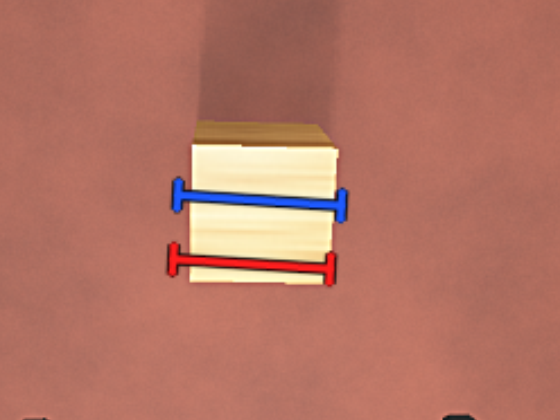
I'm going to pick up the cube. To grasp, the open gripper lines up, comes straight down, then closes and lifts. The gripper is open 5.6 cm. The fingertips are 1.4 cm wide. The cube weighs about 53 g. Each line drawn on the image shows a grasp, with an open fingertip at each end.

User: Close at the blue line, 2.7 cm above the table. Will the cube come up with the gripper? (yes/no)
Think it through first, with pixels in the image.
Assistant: Open fingertips: (177, 195) and (341, 205)
Way in: clear.
The fingers overlap it by 1.8 cm from their tips.
Width at the pads: 4.4 cm
Once gripped, the pads press on it head-on.
Weight: about 53 g
Center of mass: (258, 196), 0.0 cm horizontally from the middle of where it's gripped
The pads can hold that.
Answer: yes
